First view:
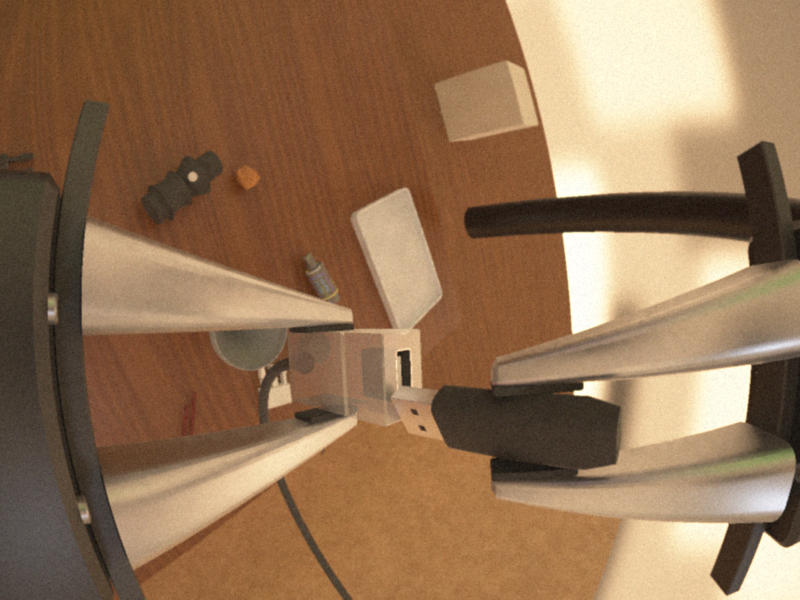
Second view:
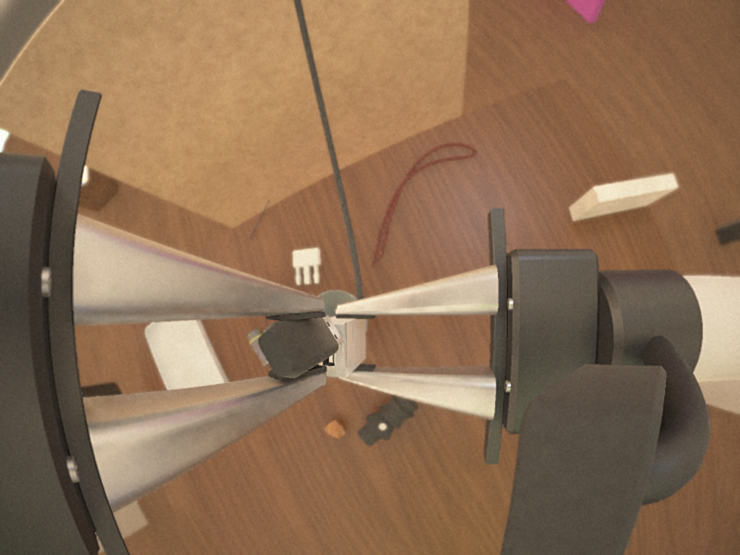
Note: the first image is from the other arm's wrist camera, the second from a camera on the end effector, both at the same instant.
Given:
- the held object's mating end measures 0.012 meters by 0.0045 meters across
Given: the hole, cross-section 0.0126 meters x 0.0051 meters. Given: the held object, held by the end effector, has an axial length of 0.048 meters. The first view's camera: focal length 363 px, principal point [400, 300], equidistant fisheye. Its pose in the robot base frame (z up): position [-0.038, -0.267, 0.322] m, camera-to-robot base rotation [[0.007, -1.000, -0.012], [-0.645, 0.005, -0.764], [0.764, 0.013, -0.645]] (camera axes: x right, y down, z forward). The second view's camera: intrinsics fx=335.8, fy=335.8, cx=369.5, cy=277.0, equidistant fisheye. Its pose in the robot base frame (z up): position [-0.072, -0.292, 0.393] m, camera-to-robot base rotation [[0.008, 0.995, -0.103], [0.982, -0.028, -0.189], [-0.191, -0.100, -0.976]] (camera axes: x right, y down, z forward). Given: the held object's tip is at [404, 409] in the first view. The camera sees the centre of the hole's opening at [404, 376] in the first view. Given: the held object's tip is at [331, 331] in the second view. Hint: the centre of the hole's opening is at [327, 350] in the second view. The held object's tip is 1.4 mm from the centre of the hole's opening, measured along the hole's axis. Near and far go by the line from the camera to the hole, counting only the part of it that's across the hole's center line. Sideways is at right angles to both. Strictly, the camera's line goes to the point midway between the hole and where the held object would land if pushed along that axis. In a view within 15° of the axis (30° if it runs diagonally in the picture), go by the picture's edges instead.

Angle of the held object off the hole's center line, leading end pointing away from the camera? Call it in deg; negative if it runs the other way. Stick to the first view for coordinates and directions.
0
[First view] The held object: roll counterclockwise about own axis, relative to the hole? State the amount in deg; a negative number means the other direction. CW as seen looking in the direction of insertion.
+31
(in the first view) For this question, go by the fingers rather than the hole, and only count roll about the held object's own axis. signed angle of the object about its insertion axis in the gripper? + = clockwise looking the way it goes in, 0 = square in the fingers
-31°
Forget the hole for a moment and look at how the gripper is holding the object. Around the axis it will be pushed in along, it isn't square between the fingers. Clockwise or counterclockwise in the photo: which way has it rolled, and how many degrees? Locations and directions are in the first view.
counterclockwise, 31 degrees
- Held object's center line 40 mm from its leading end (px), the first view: [575, 433]
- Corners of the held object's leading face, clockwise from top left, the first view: [400, 384], [417, 420], [408, 433], [389, 397]
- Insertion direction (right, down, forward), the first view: [-0.76, 0.05, 0.65]
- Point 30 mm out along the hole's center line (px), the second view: [298, 366]
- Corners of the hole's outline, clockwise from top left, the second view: [321, 334], [333, 334], [334, 366], [322, 365]
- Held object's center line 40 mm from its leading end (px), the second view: [288, 348]
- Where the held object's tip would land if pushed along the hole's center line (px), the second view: [332, 331]
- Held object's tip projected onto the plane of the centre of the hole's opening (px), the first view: [399, 408]
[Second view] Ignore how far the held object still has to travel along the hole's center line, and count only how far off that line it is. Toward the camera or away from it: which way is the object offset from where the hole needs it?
Toward
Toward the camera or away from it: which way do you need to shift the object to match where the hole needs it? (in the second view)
Away
